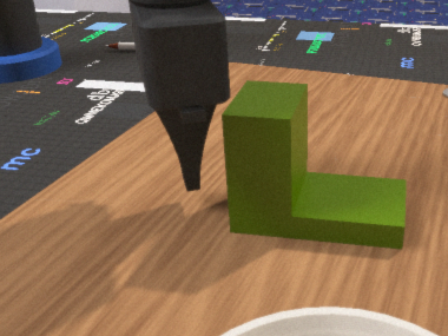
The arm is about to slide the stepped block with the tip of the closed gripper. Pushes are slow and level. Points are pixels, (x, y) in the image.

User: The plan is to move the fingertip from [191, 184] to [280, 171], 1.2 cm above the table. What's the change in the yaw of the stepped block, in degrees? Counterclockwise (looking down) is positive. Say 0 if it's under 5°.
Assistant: -31
